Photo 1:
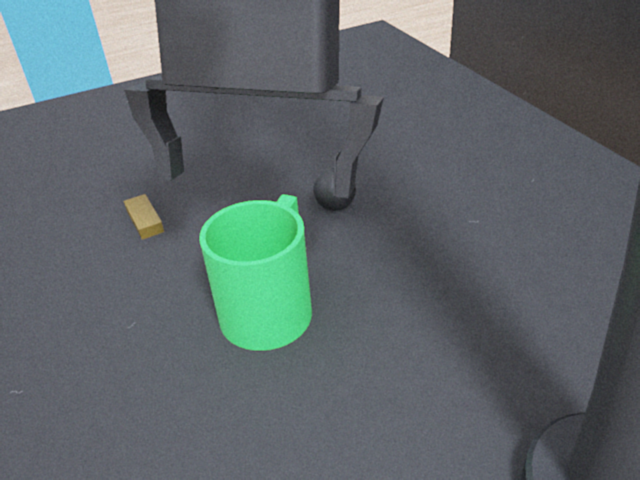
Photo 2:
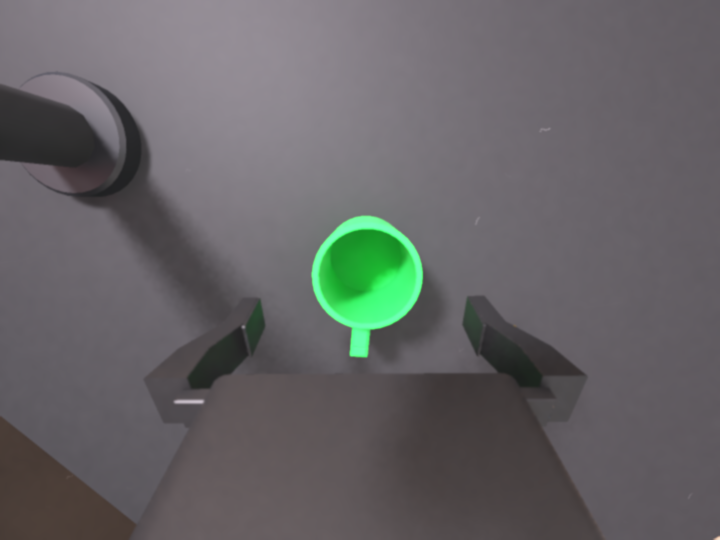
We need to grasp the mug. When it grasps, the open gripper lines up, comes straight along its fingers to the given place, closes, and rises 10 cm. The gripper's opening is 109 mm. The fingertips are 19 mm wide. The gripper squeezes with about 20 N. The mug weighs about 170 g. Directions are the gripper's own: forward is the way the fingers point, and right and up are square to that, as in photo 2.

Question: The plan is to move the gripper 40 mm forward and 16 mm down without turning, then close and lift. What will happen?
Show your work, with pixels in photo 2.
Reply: Open fingertips: [282, 296] and [443, 295]
Their height above the table: 68 mm
Way in: clear.
The fingers overlap it by 14 mm from their tips.
Width at the pads: 66 mm
Once gripped, the pads press on it about 5° from head-on.
Weight: about 170 g
Center of mass: [365, 271]
The pads can hold that.
Answer: It's held firmly, and lifts cleanly.

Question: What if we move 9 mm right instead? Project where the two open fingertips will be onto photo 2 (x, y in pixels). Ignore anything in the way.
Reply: [279, 311] and [480, 310]

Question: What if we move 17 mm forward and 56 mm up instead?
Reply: [255, 202] and [470, 199]

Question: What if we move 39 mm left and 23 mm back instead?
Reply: [168, 341] and [396, 339]

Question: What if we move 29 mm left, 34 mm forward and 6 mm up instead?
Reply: [231, 273] and [404, 271]

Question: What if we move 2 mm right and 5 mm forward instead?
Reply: [269, 306] and [464, 304]

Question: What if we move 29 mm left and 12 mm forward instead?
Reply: [218, 300] and [407, 299]

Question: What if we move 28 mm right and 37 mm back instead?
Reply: [304, 361] and [555, 359]

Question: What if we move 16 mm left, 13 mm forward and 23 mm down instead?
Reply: [248, 330] and [426, 329]
